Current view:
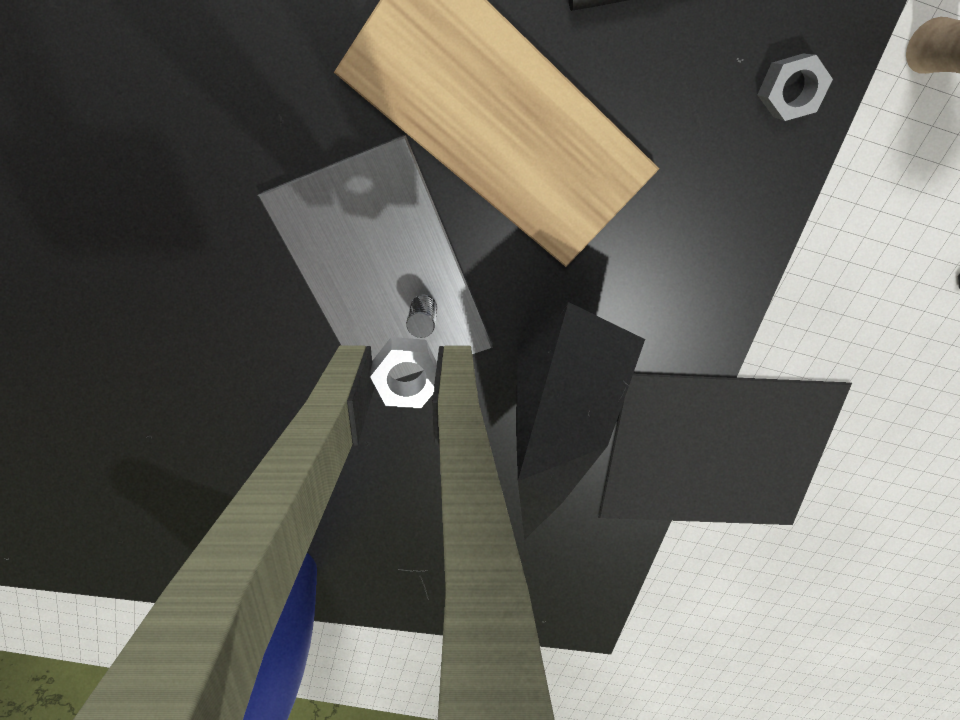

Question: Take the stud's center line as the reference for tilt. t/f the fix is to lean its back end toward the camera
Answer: false
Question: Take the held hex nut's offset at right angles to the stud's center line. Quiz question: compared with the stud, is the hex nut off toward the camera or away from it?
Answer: Toward it
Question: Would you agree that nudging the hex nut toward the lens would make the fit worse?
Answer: Yes
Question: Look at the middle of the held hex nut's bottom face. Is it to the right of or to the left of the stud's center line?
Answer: left
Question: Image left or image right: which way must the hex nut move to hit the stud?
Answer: Image right
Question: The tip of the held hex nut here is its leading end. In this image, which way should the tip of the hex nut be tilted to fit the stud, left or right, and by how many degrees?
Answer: Right, 8 degrees
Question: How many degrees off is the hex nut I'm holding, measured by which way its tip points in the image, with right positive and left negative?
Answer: -8°
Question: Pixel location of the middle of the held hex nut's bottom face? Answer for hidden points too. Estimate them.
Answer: (405, 365)
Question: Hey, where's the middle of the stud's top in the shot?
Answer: (420, 325)
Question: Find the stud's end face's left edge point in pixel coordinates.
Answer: (406, 322)
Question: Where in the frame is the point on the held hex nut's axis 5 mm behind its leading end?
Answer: (406, 373)
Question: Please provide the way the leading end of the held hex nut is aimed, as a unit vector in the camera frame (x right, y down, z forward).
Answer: [-0.15, -0.43, 0.89]
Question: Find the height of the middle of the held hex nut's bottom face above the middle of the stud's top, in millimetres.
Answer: 42.7 mm
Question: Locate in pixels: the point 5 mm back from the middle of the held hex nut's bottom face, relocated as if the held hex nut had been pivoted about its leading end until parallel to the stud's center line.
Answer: (403, 374)
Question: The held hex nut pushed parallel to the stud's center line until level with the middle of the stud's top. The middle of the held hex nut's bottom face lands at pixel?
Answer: (419, 300)
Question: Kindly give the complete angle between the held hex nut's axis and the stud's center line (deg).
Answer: 10 deg
